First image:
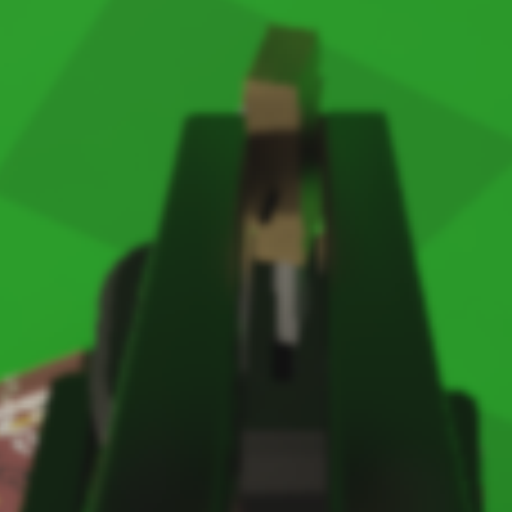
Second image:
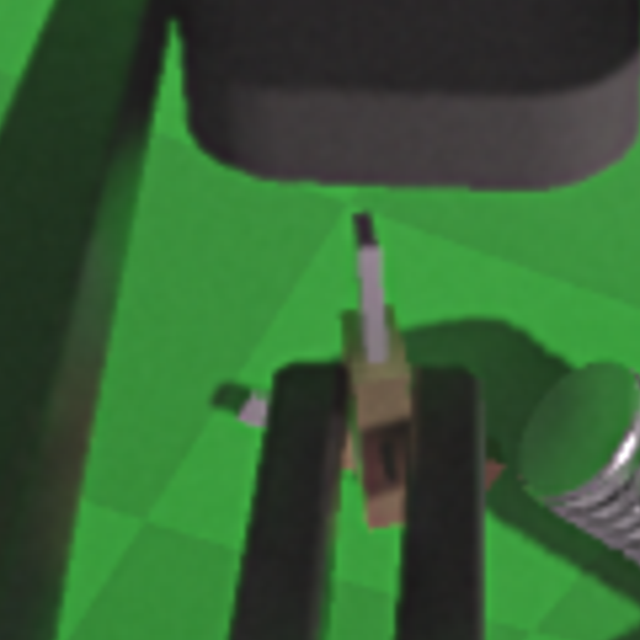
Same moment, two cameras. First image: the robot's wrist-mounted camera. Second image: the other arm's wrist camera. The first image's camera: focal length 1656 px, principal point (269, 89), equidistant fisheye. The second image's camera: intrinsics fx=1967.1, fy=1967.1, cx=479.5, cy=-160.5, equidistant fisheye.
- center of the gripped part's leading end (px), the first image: (293, 325)
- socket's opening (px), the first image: (281, 359)
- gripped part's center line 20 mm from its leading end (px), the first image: (287, 178)
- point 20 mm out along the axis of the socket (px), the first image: (275, 242)
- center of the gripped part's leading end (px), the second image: (365, 229)
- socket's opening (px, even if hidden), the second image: (382, 121)
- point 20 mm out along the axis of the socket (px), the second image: (389, 318)
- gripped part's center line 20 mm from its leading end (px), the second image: (377, 393)
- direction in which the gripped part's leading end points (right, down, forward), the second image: [-0.01, -0.83, -0.55]
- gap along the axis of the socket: 9.1 mm
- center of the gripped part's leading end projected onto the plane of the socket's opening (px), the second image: (361, 136)
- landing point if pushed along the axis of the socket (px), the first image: (295, 376)

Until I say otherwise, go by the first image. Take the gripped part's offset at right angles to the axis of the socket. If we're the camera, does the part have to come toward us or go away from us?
away from us

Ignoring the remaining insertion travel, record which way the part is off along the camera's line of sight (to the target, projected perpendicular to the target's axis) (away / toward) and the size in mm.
Toward, 2.0 mm

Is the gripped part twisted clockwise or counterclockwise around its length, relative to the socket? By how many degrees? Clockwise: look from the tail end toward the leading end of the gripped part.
Can't tell exactly from this view: probably between 22° clockwise and 7° counterclockwise. A closer look or another angle would help.

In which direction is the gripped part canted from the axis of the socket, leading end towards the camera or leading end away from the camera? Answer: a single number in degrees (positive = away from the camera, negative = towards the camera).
-7

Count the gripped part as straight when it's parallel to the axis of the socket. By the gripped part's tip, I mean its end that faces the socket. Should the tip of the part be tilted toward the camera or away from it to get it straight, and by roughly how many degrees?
Away from the camera, 7°

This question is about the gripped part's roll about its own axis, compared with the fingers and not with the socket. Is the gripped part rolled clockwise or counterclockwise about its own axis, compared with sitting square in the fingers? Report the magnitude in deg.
Hard to tell from this view: probably between 23° clockwise and 7° counterclockwise. A closer look or another angle would help.

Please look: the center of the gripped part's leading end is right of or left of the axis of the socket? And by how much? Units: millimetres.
1.4 mm right

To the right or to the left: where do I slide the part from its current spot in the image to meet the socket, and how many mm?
To the left, 1.4 mm
